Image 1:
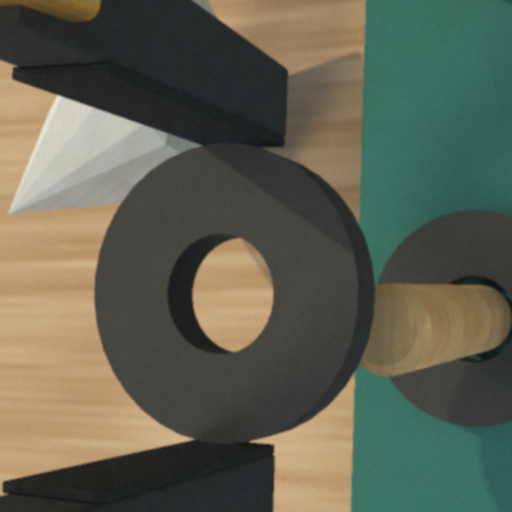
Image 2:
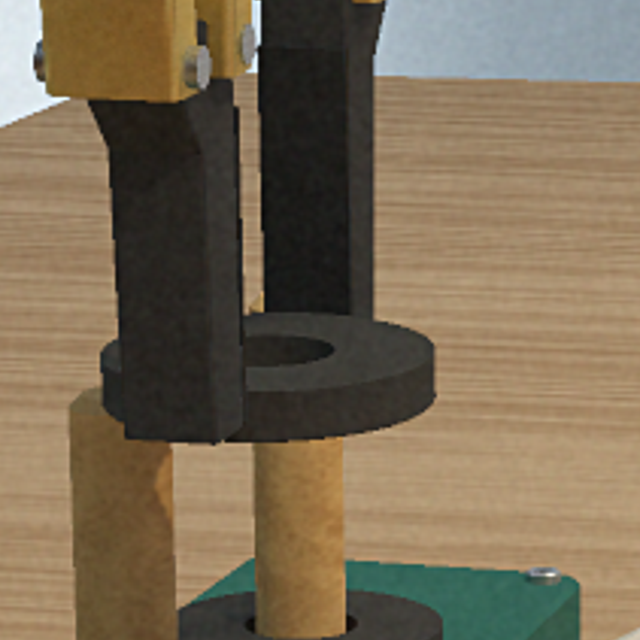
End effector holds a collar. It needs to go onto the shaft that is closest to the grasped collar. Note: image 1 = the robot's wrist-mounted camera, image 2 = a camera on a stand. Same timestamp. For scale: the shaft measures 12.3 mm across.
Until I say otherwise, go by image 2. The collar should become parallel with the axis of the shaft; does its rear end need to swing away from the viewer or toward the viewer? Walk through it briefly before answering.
If it were straight, the collar would be seen about 78° from end-on
It's seen about 76° from end-on
Its rear end leans 78 - 76 = 2° toward the viewer, so its leading end points away from the viewer
=> Away
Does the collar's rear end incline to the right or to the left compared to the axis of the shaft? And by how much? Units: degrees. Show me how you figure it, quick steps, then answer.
Leading end at [269, 400]
10 mm back along its center line: [267, 317]
If it were straight, that would be at [267, 316]
The difference has a component of 0.4 px to the left
At about 8.55 px/mm, that's 0.4 / 8.55 = 0.0 mm
Its rear end leans asin(0.0 / 10) = 0° that way
=> 0°
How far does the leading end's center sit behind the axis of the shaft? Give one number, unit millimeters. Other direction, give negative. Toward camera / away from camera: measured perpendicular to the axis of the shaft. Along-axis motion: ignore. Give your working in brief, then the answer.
Image 2: leading end at [269, 400], shaft at [119, 392]
Image 1: leading end at [242, 295], shaft at [383, 330]
Let g be the gap along the axis, d the offset away from image 2's camera, and s the offset to the right in image 2
s ≈ 17.8 mm
In image 2 it looks -1.4 mm out along the axis: 0.98 g + 0.21 d = -1.4
In image 1 it looks -7.2 mm across the axis (down is positive): 0.98 d + 0.18 s = -7.2
Solving: g = 0.8 mm, d = -10.6 mm
=> -10.6
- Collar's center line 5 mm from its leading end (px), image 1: [223, 294]
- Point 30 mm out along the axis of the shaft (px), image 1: [277, 344]
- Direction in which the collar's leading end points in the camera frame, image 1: [0.31, -0.02, 0.95]
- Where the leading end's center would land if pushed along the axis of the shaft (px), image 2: [269, 408]
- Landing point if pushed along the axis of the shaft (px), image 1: [245, 295]
